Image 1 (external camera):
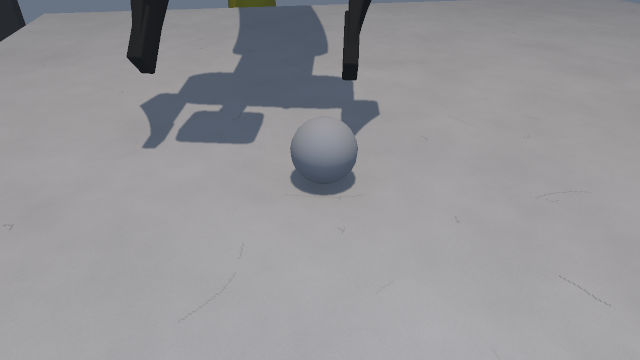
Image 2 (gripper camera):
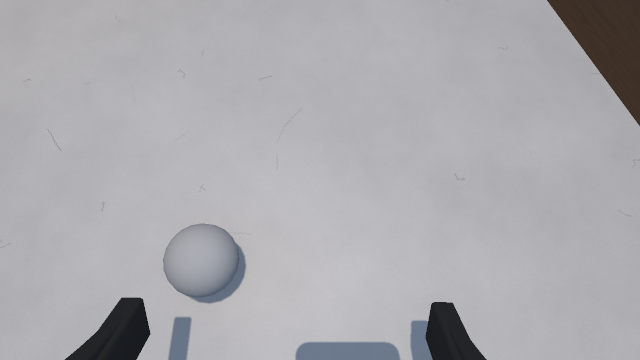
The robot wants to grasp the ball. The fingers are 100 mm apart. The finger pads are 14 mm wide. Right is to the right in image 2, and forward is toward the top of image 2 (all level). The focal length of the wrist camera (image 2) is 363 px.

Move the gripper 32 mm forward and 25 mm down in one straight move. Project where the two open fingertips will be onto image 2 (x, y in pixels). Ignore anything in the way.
(182, 241) and (403, 245)

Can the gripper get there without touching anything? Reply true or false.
false
